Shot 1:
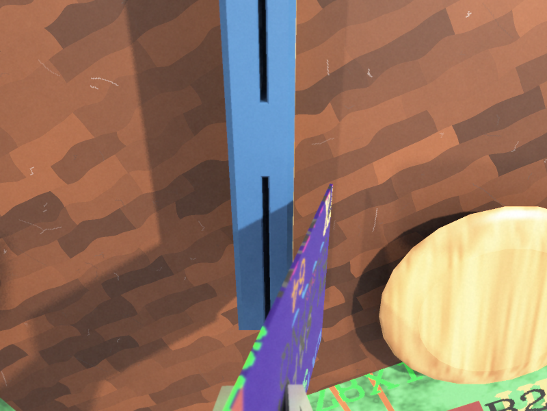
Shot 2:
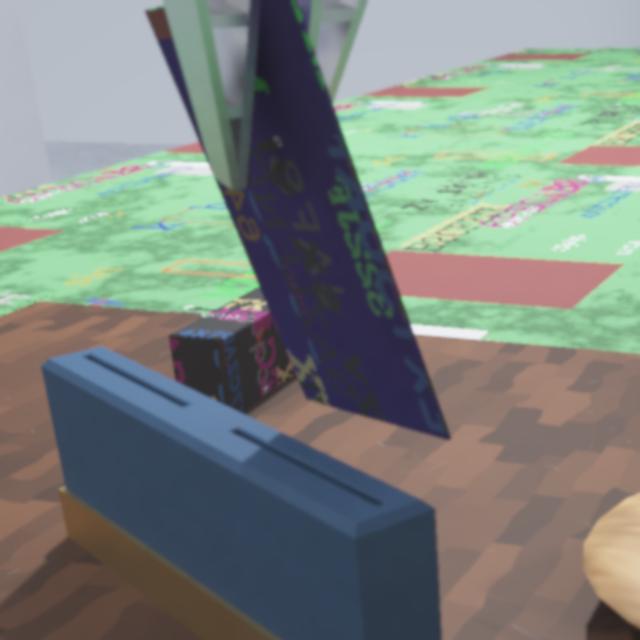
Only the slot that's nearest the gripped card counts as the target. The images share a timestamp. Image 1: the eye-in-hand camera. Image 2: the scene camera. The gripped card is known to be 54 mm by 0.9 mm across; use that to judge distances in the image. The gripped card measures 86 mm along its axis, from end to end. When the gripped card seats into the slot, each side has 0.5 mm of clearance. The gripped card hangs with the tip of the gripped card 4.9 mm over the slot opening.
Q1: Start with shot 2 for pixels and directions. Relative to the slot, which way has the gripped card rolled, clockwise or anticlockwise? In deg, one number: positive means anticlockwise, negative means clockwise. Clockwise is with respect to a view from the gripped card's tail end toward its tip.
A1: -1

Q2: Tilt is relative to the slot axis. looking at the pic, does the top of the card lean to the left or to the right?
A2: left

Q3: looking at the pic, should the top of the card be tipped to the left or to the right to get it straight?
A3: right
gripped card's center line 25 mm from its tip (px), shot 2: [331, 310]
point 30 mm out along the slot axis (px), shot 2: [287, 320]
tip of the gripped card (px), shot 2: [373, 418]
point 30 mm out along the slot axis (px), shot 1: [264, 322]
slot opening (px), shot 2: [302, 463]
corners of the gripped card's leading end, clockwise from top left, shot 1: [329, 187], [332, 188], [321, 333], [319, 333]
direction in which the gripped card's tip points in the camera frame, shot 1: [0.26, -0.36, 0.89]
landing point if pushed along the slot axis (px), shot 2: [375, 440]
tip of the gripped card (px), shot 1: [325, 265]
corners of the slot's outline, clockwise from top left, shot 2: [231, 431], [239, 428], [384, 501], [376, 504]
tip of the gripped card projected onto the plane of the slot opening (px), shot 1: [323, 256]
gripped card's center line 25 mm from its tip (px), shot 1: [310, 312]

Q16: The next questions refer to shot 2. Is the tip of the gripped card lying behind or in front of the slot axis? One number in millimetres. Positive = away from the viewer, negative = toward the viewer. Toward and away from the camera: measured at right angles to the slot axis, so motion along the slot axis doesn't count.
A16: 9.6

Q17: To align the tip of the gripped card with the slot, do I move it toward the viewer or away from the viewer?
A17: toward

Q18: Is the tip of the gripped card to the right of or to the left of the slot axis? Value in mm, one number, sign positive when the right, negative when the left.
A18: 15.6
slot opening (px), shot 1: [266, 256]

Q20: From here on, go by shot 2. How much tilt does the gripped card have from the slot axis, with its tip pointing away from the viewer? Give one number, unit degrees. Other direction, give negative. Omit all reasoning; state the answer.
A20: 3

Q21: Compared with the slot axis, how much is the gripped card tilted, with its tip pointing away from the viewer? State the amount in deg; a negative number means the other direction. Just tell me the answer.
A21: 3
